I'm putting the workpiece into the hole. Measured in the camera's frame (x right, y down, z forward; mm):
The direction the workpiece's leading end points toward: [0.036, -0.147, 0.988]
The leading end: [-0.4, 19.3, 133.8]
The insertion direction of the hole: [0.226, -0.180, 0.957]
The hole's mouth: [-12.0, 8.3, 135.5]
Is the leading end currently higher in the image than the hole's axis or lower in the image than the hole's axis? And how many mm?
lower, 10.5 mm

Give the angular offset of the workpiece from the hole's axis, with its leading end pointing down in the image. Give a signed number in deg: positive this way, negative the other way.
2

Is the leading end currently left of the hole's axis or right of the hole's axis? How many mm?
right, 12.1 mm

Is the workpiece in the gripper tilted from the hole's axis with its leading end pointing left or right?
left
